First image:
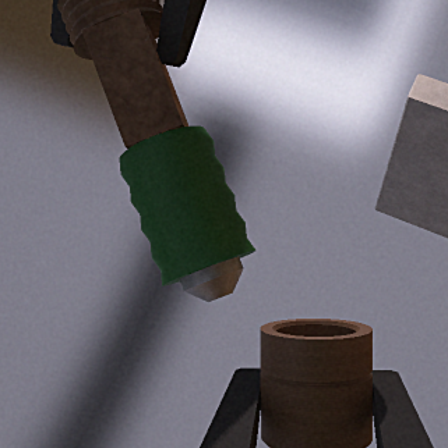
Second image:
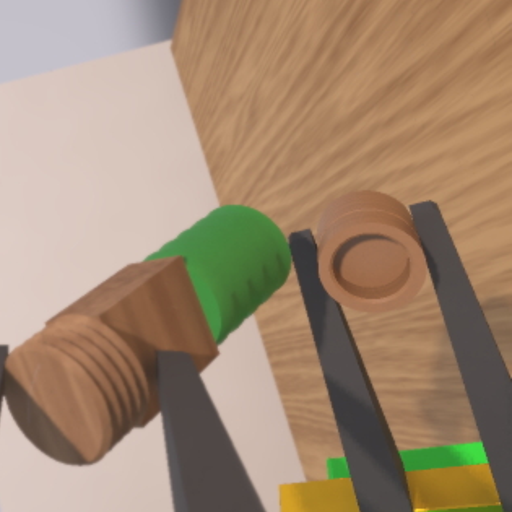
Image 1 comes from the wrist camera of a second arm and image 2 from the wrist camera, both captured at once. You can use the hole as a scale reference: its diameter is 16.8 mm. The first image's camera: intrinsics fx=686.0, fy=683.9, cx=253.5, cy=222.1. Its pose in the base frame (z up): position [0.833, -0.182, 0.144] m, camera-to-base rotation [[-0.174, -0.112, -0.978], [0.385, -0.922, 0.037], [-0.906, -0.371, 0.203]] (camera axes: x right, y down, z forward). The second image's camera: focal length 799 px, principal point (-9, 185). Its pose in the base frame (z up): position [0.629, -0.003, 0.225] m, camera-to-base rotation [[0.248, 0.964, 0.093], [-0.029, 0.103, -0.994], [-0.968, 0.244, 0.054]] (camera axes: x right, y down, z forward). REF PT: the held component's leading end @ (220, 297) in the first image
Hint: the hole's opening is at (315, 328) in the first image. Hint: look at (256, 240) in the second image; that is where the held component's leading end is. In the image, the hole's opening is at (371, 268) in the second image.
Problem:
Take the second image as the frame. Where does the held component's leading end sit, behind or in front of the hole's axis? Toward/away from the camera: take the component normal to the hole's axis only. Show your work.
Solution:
The second image: tip at (256, 240), hole at (371, 268)
The first image: tip at (220, 297), hole at (315, 328)
Let g be the gap along the axis, d the offset away from the second image's camera, and s the offset to the right in the second image
s ≈ -25.4 mm
In the second image it looks -9.5 mm out along the axis: 0.42 g + 0.9 d + 0.13 s = -9.5
In the first image it looks 6.8 mm out along the axis: 0.98 g - 0.18 d - 0.05 s = 6.8
Solving: g = 4.0 mm, d = -8.8 mm
=> in front
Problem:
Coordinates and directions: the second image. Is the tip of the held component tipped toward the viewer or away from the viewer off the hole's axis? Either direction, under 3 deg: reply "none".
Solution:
none
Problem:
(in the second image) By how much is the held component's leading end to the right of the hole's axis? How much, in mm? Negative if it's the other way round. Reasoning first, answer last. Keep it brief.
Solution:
Tip at (256, 240), hole at (371, 268)
Gap along the axis ≈ 4.1 mm
Pushed straight in, it lands at (257, 233)
Its miss has a component of 113.5 px to the left
Scale that way ≈ 4.47 px/mm
Offset = 113.5 / 4.47 = 25.4 mm
=> -25.4
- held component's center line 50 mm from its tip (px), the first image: (146, 102)
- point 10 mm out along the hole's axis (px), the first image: (315, 280)
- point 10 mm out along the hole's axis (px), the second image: (374, 287)
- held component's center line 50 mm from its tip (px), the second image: (144, 331)
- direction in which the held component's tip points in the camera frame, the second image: [0.67, -0.32, 0.67]
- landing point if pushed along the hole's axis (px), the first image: (220, 314)
